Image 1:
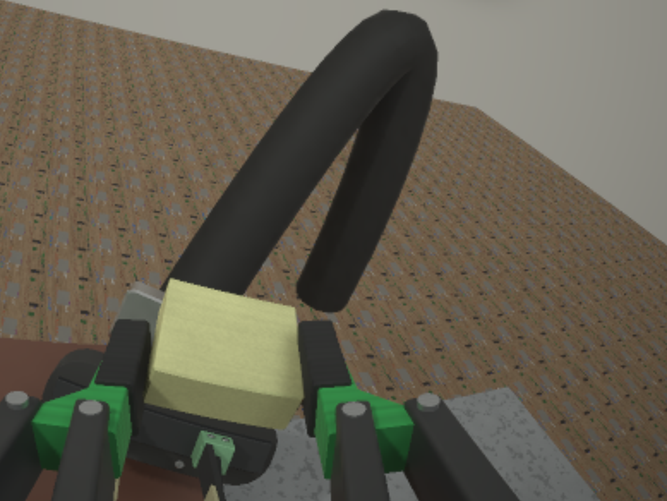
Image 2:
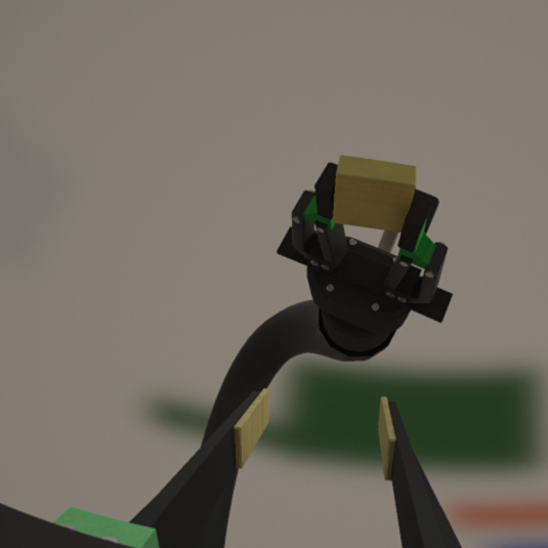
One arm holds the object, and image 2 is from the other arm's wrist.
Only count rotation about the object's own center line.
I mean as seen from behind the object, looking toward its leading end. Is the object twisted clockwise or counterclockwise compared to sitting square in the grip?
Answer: Clockwise
